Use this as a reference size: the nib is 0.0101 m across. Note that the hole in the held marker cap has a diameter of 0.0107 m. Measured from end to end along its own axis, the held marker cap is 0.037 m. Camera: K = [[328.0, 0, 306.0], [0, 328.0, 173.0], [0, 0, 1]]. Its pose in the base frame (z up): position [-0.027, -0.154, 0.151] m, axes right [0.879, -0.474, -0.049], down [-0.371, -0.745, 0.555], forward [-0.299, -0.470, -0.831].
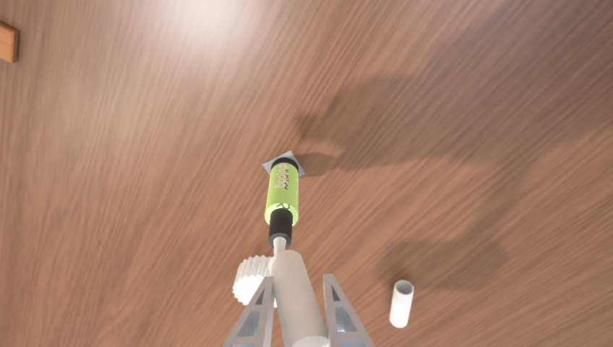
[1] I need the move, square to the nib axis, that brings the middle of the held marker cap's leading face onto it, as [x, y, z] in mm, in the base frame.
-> [-2.4, 1.2, 0.2]
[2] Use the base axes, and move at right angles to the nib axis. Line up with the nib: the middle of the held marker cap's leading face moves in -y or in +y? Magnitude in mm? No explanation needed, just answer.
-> +y, 1.2 mm
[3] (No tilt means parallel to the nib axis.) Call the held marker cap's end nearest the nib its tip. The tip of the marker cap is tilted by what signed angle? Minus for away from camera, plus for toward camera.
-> -7°
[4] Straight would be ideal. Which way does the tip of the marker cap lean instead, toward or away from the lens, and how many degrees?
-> Away from the lens, 7°
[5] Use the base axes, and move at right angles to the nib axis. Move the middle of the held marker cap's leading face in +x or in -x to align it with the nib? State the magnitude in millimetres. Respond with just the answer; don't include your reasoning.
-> -x, 2.4 mm
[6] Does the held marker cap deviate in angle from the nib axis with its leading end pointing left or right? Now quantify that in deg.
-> left, 12°
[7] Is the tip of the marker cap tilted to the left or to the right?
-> The tip is tilted to the left.
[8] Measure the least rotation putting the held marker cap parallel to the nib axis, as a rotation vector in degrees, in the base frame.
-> [-1, -14, 0]
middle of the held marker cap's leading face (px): (285, 263)
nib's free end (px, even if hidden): (278, 260)
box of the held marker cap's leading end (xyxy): [268, 249, 302, 276]
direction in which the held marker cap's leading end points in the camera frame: [-0.23, -0.42, 0.88]
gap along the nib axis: 1.6 mm
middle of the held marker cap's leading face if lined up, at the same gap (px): (278, 263)
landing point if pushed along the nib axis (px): (285, 260)
